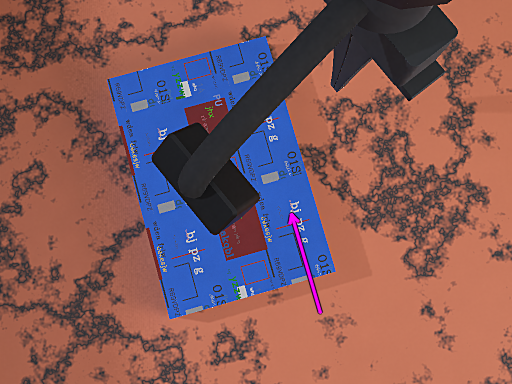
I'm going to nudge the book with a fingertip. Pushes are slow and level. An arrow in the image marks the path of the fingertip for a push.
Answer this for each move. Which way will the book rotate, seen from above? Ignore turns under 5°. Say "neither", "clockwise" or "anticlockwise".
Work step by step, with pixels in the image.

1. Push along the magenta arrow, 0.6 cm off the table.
Center of mass: [219, 175]
Path: [320, 312] to [291, 214]
Looking along the push, its line passes 4.3 cm right of the center of mass.
Pushing on the right turns it counterclockwise.
Answer: anticlockwise
